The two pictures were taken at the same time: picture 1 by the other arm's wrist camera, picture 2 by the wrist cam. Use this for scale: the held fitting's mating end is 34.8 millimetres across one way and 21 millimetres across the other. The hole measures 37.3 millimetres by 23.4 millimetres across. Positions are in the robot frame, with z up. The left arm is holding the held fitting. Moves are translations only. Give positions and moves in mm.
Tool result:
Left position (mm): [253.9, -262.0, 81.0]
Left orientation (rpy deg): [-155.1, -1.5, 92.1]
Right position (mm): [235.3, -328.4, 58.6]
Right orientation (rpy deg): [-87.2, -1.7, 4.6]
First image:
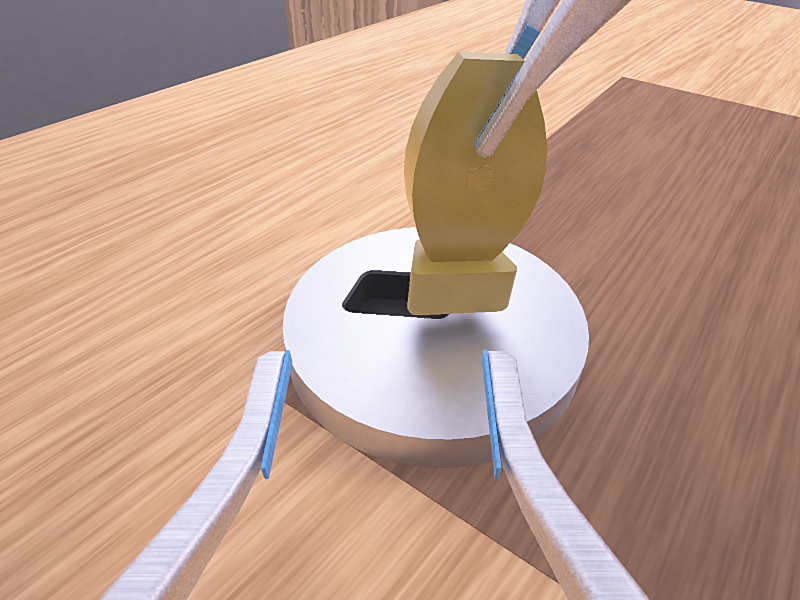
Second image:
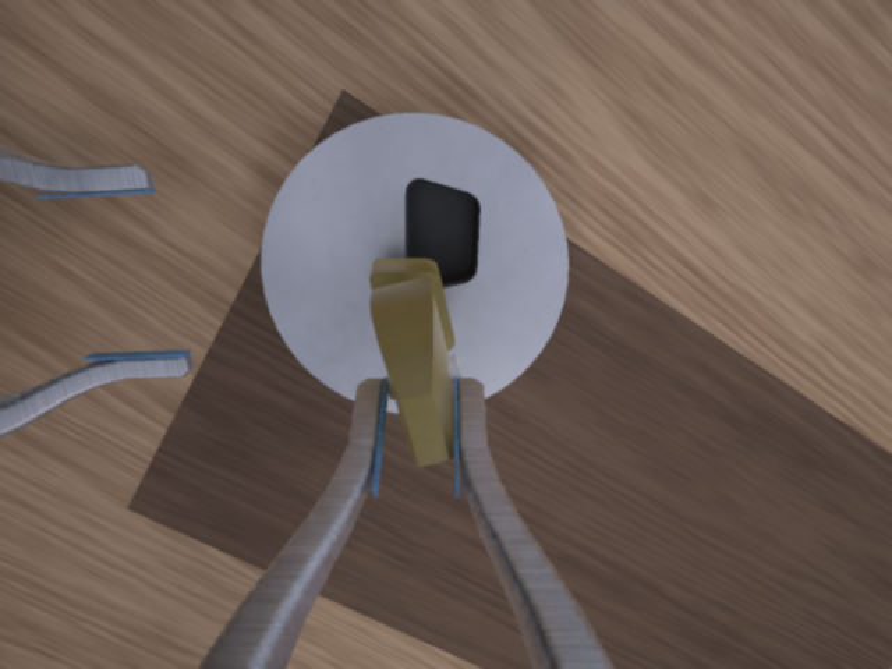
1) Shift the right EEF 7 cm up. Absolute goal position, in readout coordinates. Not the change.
[235.3, -328.4, 128.6]
